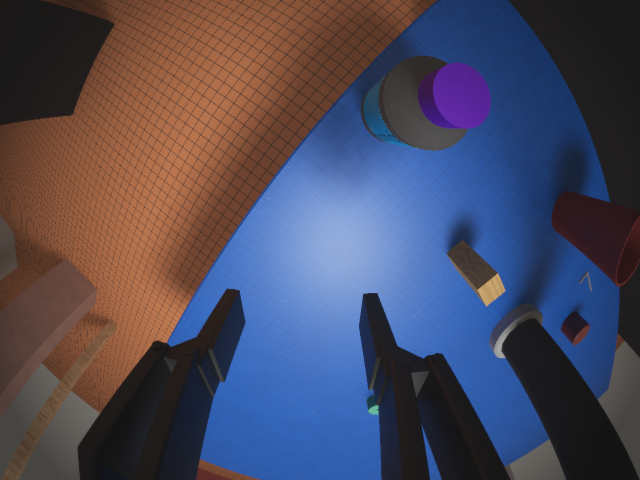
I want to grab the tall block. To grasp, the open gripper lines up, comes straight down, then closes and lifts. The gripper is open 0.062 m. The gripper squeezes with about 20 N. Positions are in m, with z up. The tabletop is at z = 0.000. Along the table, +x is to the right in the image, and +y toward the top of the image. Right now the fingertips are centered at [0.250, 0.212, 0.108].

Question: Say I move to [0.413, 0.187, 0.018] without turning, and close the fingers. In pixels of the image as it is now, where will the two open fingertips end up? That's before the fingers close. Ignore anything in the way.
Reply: [450, 263] and [499, 262]

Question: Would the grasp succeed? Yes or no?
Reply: Yes

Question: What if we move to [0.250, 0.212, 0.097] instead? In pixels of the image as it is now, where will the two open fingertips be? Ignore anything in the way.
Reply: [247, 295] and [358, 298]

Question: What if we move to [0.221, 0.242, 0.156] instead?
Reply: [127, 312] and [291, 332]

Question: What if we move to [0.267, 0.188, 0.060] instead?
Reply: [288, 292] and [373, 293]

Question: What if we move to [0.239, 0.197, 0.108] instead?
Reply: [229, 325] and [338, 331]
